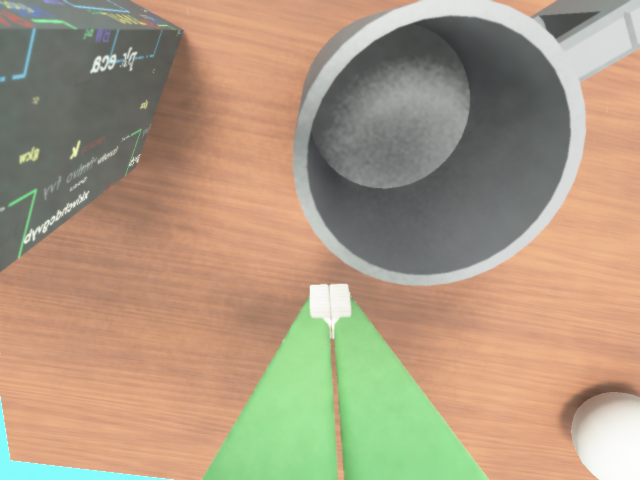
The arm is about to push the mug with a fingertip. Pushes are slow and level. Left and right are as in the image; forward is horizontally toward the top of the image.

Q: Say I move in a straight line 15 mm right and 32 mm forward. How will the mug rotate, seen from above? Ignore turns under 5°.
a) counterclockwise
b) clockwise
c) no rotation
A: c

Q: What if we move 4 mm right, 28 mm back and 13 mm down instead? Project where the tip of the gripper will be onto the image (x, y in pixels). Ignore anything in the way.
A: (337, 332)

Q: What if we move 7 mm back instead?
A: (329, 308)

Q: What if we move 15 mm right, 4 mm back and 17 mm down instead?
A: (365, 276)

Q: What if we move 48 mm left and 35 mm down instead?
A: (213, 248)

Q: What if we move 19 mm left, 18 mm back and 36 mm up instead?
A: (270, 412)

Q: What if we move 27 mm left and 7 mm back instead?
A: (255, 310)

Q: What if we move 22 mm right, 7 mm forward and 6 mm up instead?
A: (394, 285)

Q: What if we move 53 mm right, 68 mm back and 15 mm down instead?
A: (441, 398)
